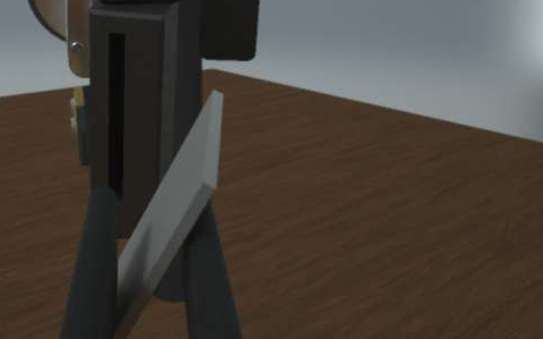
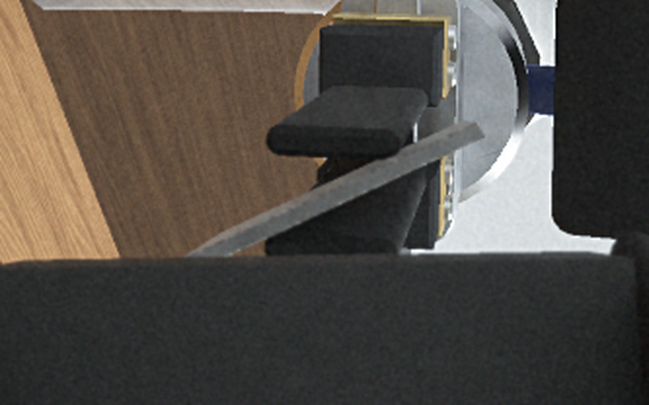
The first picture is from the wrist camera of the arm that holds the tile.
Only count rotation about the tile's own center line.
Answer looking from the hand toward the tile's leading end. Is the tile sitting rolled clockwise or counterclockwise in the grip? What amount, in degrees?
26° clockwise

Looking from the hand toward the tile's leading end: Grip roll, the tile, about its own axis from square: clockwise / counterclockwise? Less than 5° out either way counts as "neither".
Clockwise

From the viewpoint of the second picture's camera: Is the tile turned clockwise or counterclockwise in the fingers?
Counterclockwise

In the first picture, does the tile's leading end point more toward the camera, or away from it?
Away

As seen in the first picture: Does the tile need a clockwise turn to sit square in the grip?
No
